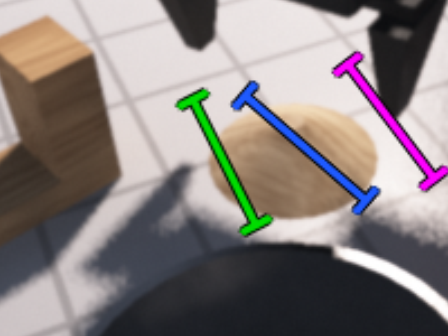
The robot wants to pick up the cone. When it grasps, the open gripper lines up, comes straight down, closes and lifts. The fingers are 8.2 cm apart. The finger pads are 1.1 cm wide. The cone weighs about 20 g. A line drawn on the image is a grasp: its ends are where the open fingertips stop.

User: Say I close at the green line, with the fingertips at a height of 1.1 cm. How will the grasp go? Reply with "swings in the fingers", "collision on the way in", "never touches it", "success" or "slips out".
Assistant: never touches it
